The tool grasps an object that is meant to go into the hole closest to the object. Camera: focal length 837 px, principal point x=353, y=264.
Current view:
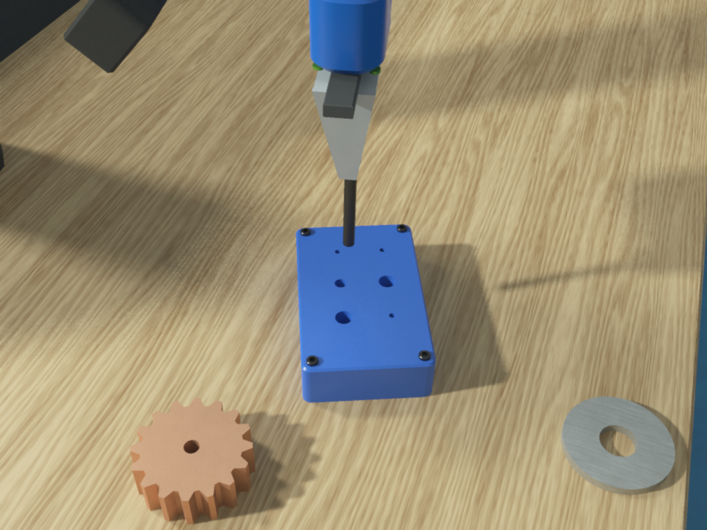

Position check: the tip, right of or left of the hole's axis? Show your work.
Tip at x=348, y=243, hole at x=340, y=283
Gap along the axis ≈ 28.6 mm
Pushed straight in, it lands at x=347, y=283
Its miss has a component of 7.3 px right
Scale that way ≈ 1.89 px/mm
Offset = 7.3 / 1.89 = 3.9 mm
Final answer: Right

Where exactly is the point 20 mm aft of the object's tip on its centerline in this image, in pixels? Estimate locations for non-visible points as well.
x=349, y=212

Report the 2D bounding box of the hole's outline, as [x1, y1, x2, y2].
[334, 279, 346, 287]

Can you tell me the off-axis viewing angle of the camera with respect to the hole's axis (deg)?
45

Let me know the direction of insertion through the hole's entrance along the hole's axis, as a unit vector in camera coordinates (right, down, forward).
[-0.02, 0.72, 0.69]

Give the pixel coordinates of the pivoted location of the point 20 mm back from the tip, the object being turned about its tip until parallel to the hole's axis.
x=349, y=212
